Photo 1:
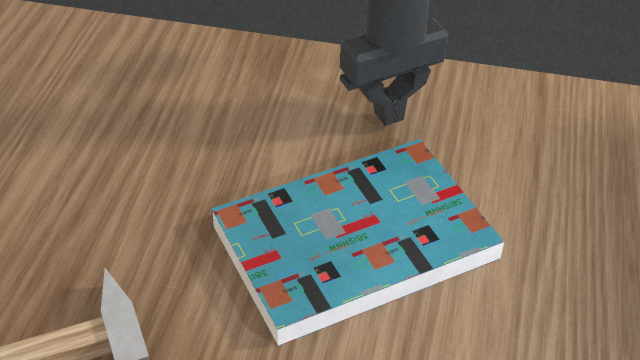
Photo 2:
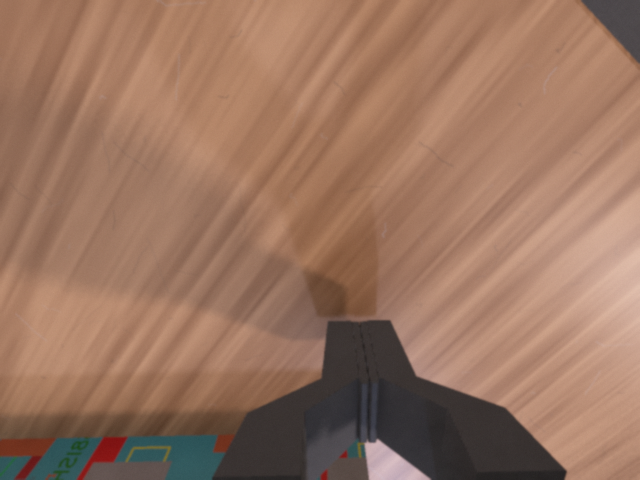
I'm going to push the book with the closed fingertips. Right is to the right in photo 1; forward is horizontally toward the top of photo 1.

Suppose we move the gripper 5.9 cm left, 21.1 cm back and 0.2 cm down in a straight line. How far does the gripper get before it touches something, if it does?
About 4.8 cm
